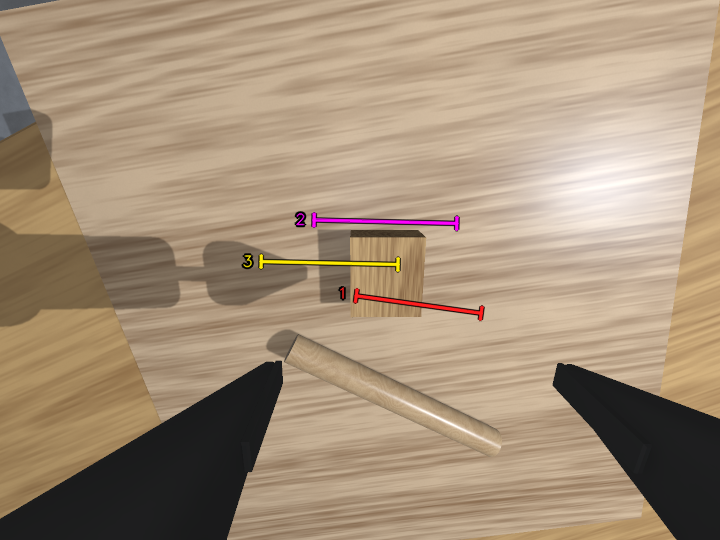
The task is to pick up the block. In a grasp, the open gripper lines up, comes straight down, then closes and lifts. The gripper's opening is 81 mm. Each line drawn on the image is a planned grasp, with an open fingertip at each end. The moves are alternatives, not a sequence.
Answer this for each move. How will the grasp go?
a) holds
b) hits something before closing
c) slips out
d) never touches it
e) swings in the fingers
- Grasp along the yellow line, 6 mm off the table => b
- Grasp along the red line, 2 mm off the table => b
